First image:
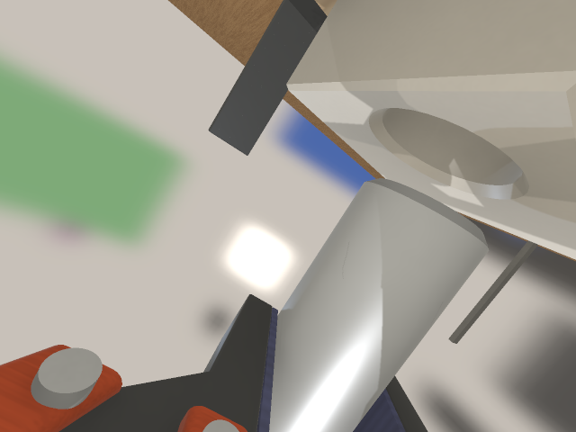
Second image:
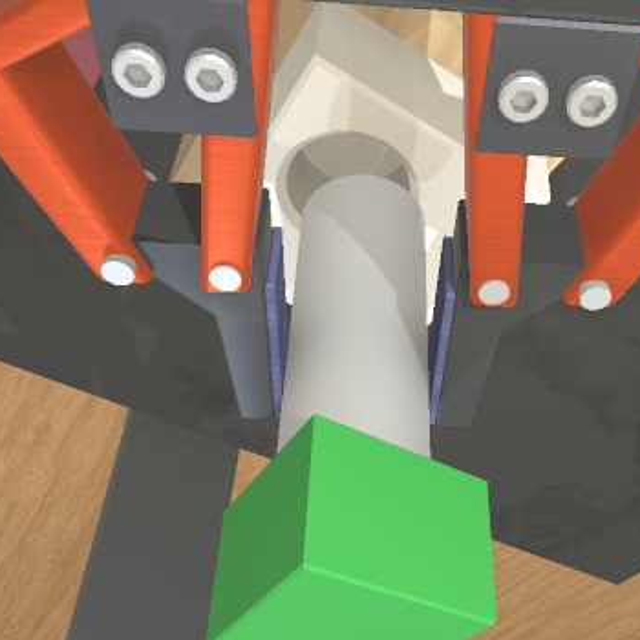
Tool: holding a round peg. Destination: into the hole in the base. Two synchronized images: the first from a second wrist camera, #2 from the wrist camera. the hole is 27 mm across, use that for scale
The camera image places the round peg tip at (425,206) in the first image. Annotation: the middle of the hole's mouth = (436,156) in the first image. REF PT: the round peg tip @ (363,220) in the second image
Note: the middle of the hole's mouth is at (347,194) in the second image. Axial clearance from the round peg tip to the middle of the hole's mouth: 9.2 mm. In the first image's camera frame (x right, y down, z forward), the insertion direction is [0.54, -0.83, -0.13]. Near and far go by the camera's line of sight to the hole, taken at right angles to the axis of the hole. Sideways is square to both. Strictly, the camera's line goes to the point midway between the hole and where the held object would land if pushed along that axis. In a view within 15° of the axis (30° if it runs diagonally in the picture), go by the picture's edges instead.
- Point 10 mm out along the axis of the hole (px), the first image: (406,198)
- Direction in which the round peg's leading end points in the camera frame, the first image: [0.52, -0.84, -0.13]
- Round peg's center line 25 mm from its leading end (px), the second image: (360,305)
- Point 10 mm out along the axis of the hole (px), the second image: (344,224)
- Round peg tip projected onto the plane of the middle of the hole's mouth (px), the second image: (365,193)
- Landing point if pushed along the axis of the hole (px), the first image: (453,167)

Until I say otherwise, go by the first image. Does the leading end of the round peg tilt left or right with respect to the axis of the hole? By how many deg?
1.5° left

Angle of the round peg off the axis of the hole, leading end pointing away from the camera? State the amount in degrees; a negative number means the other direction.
-0.7

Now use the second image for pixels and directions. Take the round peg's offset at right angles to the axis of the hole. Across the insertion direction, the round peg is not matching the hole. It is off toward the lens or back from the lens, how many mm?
Toward the lens, 0.9 mm.

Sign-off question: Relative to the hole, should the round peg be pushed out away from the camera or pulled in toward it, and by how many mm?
Out away from the camera, 0.9 mm
